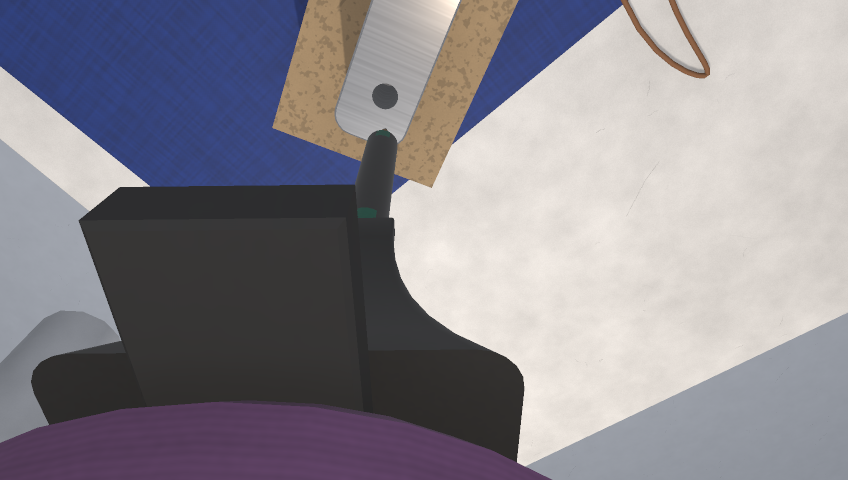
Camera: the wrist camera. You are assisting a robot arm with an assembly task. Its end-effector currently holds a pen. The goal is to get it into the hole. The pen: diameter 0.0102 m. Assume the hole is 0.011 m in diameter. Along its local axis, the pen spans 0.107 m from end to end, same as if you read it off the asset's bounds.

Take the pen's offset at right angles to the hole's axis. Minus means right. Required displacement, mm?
3 mm
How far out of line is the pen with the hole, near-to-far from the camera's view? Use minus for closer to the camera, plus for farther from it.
-1 mm
